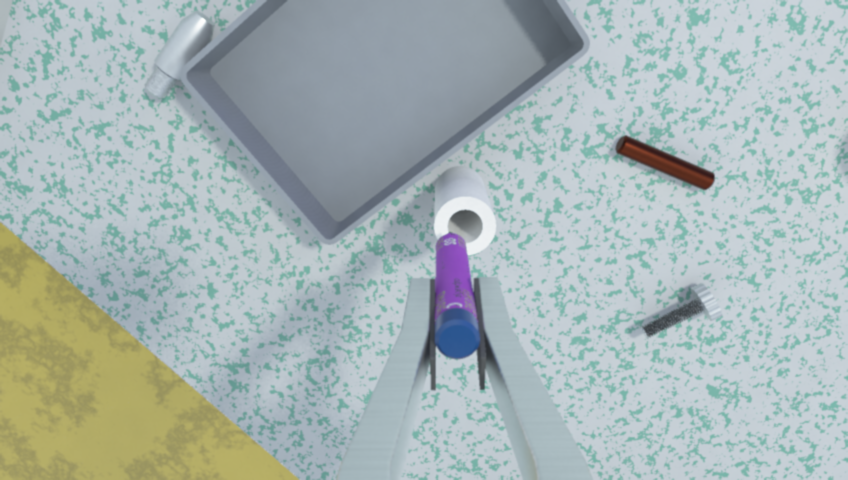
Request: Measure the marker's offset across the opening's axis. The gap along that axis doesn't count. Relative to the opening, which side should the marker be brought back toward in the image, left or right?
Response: Right
